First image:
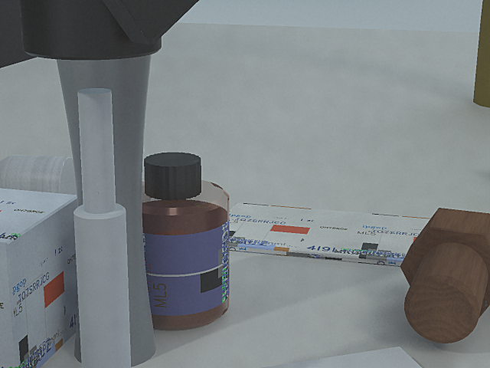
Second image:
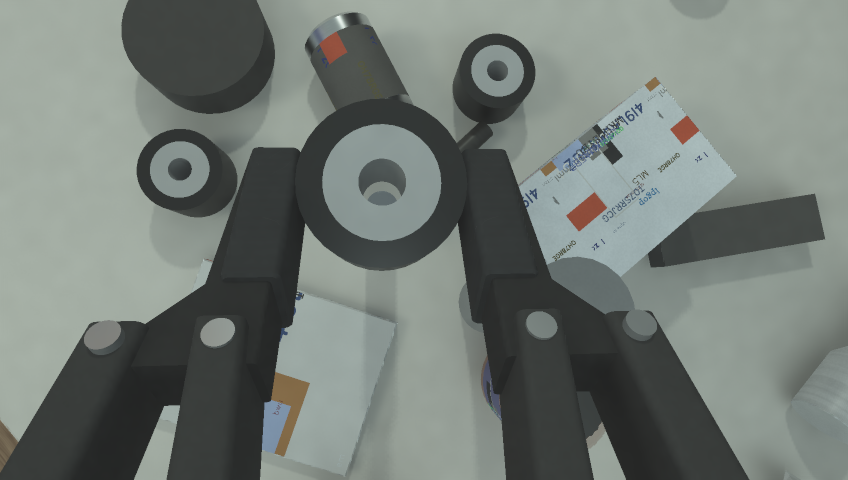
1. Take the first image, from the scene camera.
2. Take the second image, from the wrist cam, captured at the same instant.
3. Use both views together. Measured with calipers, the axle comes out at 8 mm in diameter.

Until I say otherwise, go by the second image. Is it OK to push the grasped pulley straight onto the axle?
Yes. It's lined up and straight, so push it straight on.
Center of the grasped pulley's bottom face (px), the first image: (93, 50)
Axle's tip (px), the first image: (94, 90)
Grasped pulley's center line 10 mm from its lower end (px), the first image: (91, 7)
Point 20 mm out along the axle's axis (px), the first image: (90, 5)
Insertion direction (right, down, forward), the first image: [-0.01, 0.96, 0.28]
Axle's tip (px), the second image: (382, 206)
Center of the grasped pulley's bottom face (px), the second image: (382, 200)
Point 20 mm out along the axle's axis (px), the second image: (382, 192)
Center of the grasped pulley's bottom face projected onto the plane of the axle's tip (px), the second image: (382, 207)
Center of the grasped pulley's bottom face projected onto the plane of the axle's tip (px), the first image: (94, 90)

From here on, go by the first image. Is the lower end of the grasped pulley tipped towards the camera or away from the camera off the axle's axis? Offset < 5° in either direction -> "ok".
ok
